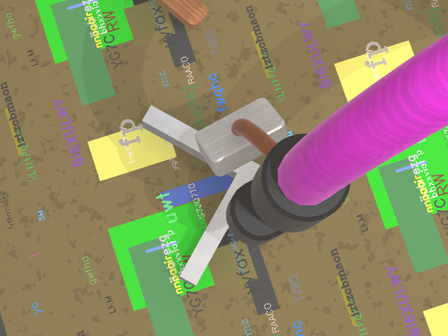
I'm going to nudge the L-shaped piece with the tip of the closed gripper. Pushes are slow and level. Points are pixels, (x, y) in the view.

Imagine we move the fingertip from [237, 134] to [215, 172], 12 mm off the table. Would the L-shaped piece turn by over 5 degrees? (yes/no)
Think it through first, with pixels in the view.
In the view, it goes mostly down.
The center of mass is at [208, 186].
The push's line passes through the center of mass.
Pushing down, through the center of mass, slides it with almost no turn.
Answer: no
